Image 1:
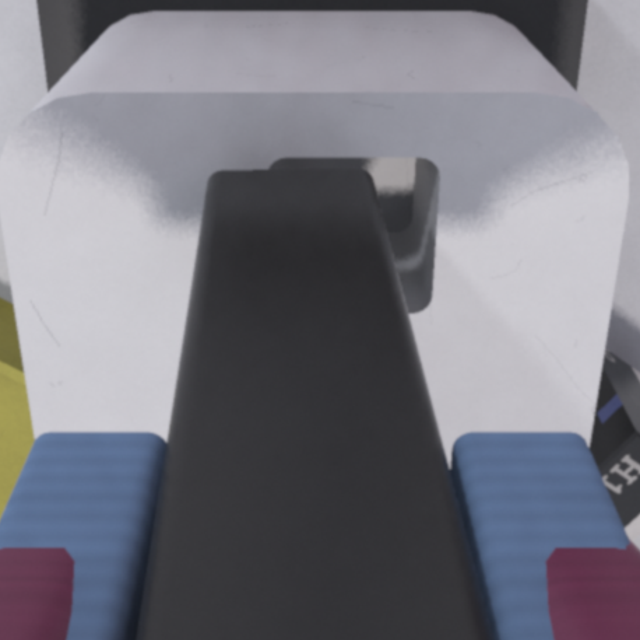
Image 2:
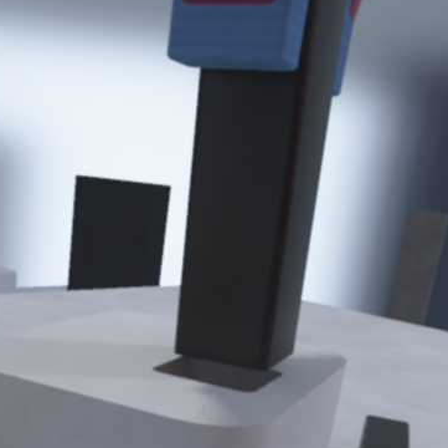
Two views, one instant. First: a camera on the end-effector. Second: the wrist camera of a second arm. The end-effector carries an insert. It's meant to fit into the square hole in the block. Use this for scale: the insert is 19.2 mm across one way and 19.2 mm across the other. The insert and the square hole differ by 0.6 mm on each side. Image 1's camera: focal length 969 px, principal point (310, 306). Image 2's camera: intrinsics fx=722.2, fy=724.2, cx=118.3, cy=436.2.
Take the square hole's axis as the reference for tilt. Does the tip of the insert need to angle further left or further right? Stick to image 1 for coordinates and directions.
Further right

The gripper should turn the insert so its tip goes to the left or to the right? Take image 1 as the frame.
So the tip goes to the right.

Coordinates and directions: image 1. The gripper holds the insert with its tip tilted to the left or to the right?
The tip is tilted to the left.

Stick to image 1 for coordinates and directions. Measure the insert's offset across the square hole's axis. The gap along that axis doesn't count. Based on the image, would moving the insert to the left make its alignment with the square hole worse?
Yes
